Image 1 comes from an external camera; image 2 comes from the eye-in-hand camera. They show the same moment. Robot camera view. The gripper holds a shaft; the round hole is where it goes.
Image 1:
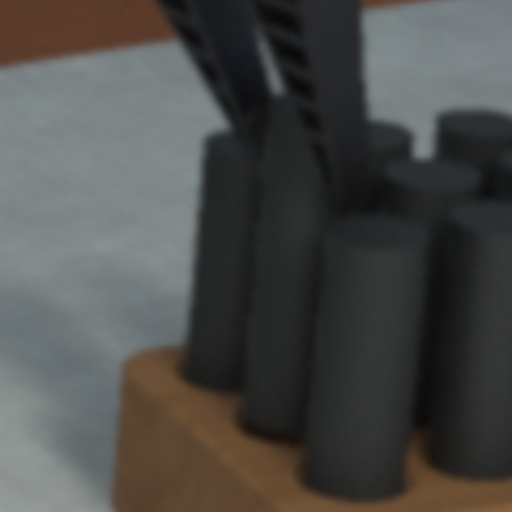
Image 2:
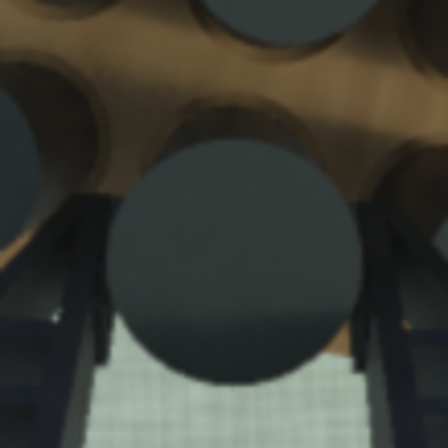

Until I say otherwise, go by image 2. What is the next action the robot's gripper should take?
It's lined up and straight, so guide it straight in.
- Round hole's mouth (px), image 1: [290, 422]
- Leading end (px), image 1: [291, 412]
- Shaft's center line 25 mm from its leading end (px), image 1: [301, 300]
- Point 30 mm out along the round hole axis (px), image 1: [302, 288]
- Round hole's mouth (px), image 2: [232, 184]
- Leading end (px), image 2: [232, 186]
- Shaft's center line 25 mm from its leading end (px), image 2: [233, 207]
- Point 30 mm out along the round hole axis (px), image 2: [231, 208]
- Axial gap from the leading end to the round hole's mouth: 2 mm
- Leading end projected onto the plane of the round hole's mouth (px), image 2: [232, 185]
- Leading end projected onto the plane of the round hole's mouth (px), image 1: [290, 423]
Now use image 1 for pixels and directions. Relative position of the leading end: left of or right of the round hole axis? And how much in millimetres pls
0 mm
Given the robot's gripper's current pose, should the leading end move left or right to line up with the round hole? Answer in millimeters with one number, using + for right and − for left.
0
